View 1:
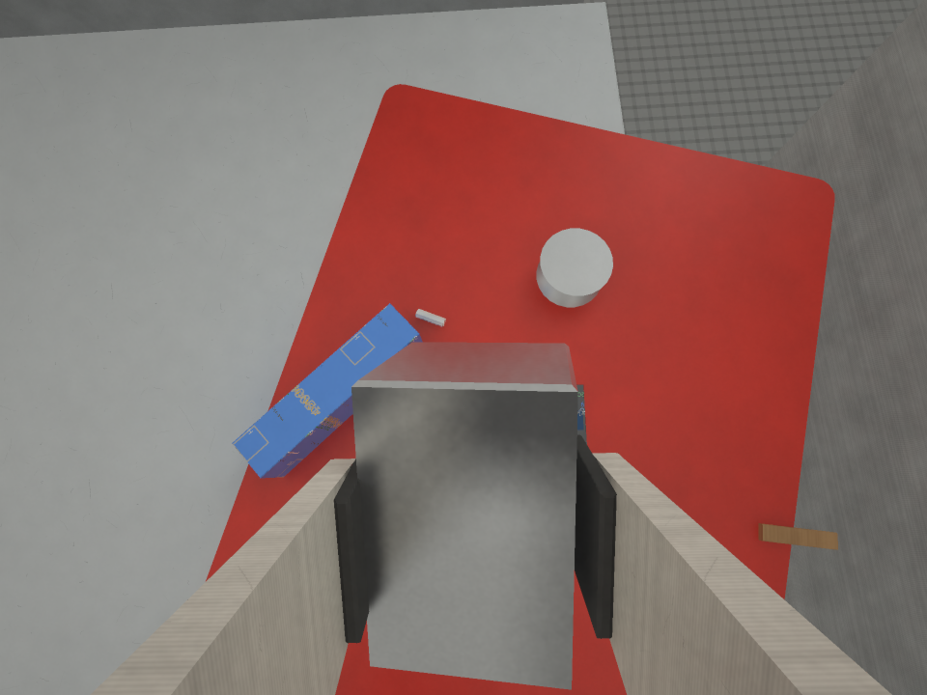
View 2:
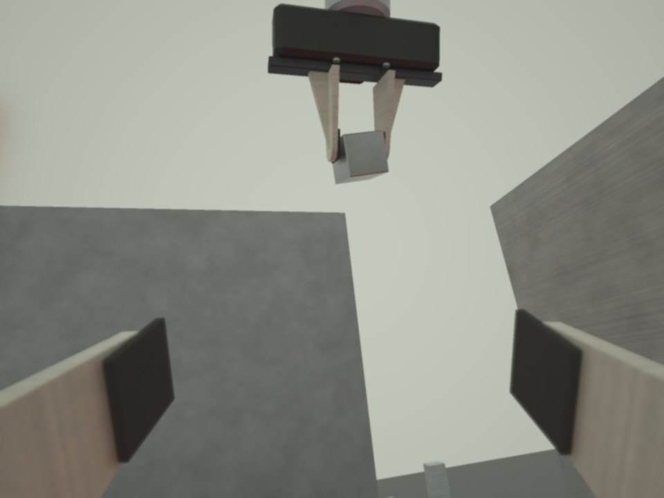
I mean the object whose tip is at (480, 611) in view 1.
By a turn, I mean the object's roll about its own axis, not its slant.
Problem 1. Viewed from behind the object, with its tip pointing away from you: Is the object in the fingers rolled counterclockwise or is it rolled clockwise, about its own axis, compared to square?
Clockwise

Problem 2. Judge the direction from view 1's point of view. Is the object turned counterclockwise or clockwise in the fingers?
Clockwise

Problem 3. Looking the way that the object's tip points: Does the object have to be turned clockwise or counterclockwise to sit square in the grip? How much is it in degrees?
Counterclockwise, 9°

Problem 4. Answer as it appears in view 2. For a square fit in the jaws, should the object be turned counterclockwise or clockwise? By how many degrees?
Clockwise, 9°
